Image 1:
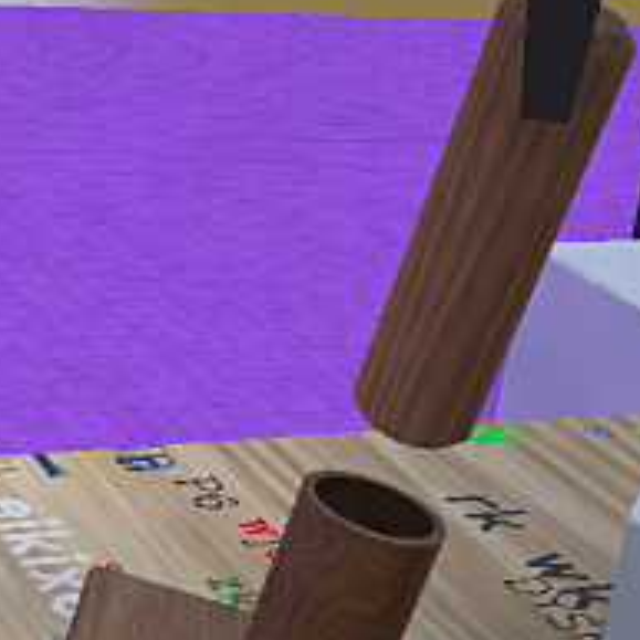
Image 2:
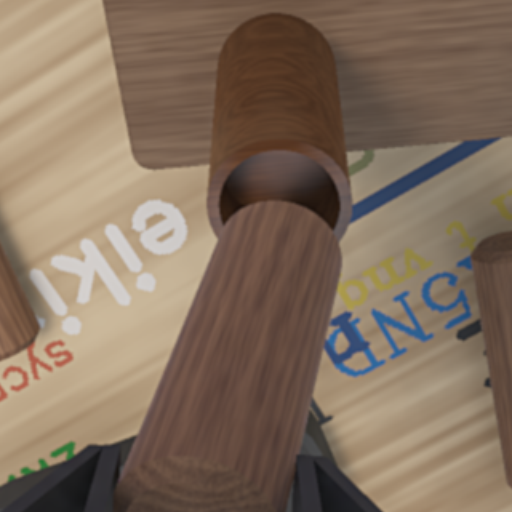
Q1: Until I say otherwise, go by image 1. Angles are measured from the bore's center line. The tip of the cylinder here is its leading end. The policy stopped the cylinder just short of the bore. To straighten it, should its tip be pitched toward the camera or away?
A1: Its tip should be pitched toward the camera.
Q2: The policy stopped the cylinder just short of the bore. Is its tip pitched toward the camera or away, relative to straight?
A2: Its tip is pitched away from the camera.
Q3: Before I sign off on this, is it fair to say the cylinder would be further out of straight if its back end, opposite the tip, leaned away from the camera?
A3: No
